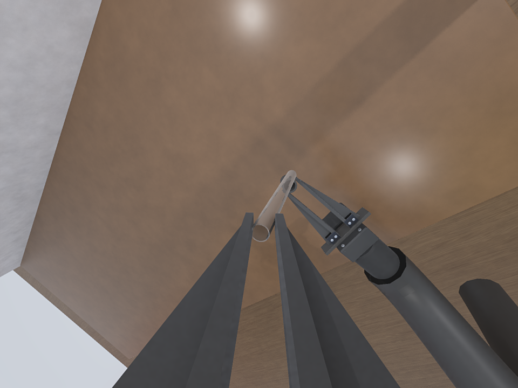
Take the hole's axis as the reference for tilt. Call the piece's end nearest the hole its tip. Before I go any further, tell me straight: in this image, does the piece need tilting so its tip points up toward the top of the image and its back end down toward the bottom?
No
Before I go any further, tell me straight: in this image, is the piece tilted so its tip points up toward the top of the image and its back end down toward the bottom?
Yes
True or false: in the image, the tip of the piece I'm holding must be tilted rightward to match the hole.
False
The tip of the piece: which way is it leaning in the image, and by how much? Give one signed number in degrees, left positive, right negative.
-13.1°
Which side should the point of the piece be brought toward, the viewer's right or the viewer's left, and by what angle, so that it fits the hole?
The viewer's left, 13.1°
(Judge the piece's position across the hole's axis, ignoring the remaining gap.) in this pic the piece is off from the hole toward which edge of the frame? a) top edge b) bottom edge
a
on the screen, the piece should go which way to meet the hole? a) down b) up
a
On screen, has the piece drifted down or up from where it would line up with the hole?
Up
